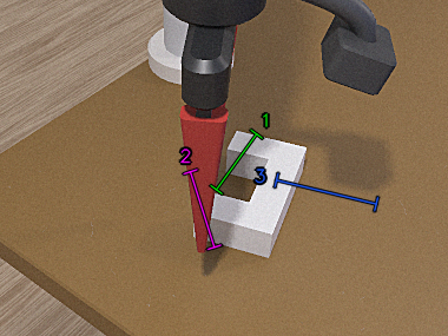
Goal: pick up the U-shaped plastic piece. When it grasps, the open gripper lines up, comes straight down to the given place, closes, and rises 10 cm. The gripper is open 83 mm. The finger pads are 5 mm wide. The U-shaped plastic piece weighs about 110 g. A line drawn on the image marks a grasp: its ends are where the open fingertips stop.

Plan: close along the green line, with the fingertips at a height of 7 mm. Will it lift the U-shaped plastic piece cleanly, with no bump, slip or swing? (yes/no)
yes
